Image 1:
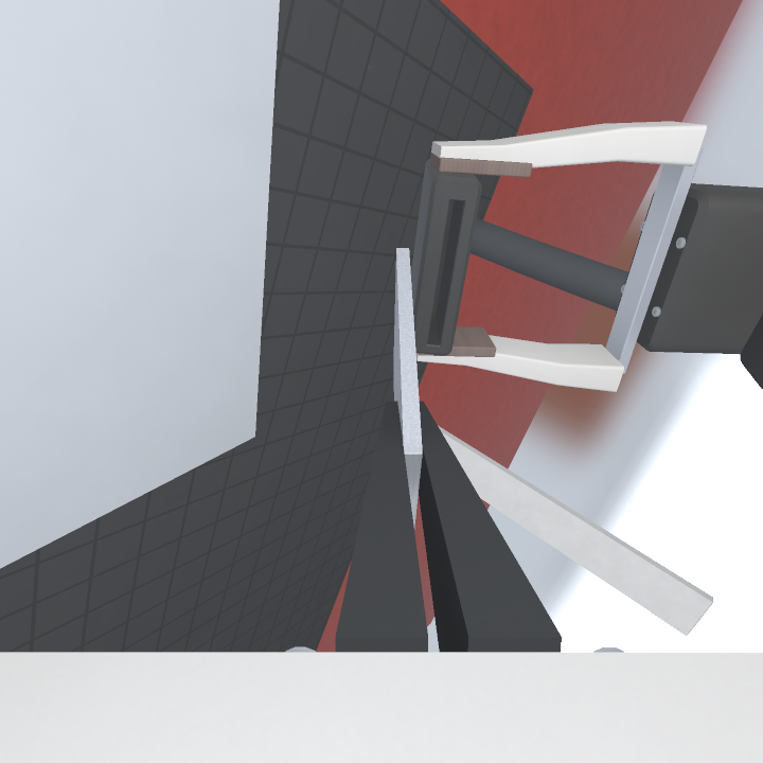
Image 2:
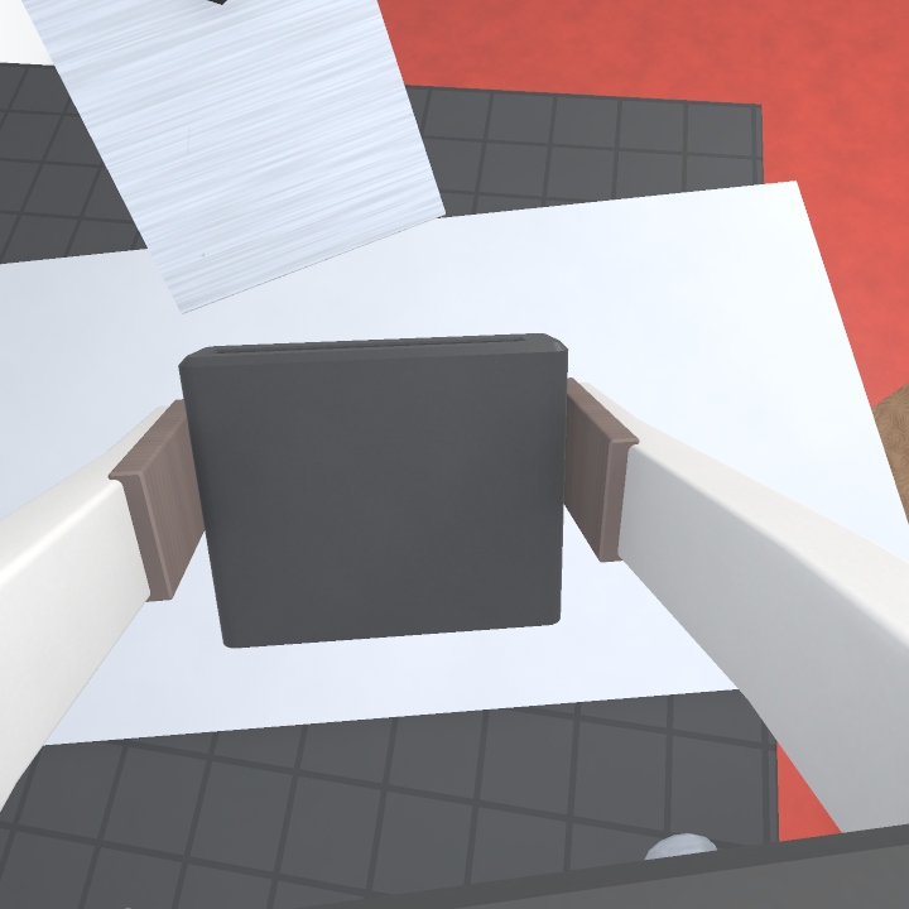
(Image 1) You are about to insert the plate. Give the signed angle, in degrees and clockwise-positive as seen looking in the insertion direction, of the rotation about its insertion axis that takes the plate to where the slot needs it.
+5°
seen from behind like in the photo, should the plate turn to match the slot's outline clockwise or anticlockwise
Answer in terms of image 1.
clockwise
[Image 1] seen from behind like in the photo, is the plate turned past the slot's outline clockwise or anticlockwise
anticlockwise
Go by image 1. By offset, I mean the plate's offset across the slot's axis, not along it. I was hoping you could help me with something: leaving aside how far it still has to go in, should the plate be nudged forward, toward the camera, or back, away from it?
forward
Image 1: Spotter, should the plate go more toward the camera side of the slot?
Yes
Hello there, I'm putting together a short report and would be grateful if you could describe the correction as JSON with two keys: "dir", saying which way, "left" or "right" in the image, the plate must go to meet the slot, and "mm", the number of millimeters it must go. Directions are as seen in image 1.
{"dir": "right", "mm": 20.7}
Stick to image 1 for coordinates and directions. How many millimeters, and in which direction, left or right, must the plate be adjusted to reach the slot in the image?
20.7 mm, right
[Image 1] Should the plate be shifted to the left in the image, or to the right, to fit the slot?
It should be shifted to the right.
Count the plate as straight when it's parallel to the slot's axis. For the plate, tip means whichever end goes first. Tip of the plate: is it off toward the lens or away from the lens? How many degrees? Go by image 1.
Toward the lens, 18°
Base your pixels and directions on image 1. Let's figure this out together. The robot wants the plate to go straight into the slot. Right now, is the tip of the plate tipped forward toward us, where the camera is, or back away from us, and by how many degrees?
Forward toward us, 18 degrees.
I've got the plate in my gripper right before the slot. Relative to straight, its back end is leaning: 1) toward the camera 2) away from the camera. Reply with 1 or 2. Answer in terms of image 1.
2
